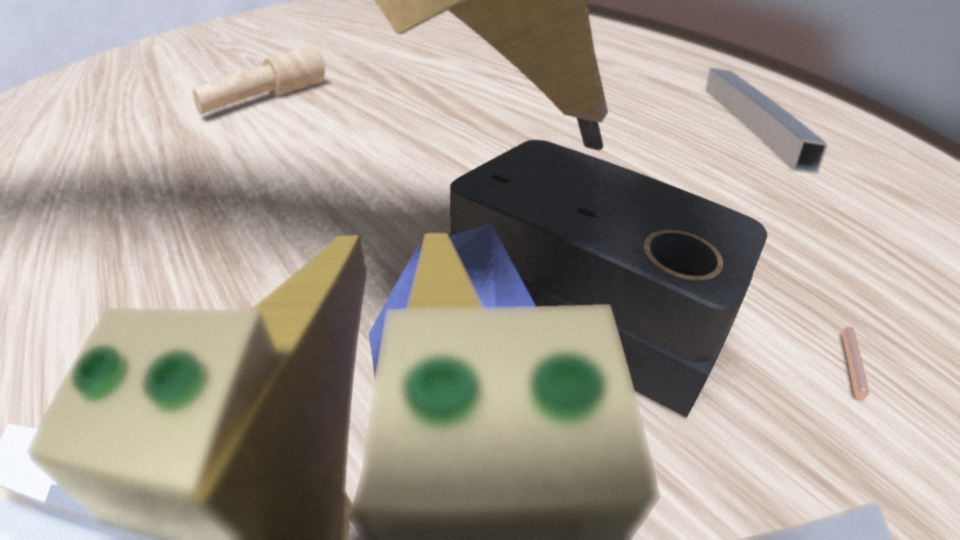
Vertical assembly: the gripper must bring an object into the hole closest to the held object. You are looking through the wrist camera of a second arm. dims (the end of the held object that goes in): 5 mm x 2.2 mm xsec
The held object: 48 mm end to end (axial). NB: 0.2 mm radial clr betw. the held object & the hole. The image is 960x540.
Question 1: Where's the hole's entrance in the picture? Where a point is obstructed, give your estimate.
(586, 212)

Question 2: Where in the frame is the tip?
(593, 146)

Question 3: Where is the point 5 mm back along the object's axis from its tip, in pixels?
(589, 130)

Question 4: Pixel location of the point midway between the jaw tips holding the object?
(584, 96)

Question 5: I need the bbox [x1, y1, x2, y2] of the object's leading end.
[583, 141, 603, 150]

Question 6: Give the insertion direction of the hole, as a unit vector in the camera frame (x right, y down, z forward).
[-0.03, 0.78, 0.62]

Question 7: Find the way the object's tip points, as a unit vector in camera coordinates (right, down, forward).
[0.33, 0.52, 0.79]

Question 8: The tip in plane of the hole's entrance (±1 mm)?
No

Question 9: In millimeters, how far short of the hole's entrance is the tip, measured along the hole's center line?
19 mm

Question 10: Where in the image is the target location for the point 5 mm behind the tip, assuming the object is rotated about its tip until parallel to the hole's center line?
(596, 126)

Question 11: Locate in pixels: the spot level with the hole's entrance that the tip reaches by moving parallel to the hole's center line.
(583, 213)

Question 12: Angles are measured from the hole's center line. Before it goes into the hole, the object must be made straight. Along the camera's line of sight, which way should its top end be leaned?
Away from the camera

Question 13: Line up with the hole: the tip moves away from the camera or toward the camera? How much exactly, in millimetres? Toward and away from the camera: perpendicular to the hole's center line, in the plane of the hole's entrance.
Away, 1 mm

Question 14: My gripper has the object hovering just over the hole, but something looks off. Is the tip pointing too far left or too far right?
Too far right.

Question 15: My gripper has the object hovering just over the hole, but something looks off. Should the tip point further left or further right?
Further left.

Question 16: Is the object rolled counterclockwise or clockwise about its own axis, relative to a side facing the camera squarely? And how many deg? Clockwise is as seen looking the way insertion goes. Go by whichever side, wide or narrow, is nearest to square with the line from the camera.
Clockwise, 36°

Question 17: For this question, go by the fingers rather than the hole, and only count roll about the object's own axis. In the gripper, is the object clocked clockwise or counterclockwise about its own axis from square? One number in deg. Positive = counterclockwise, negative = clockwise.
-30
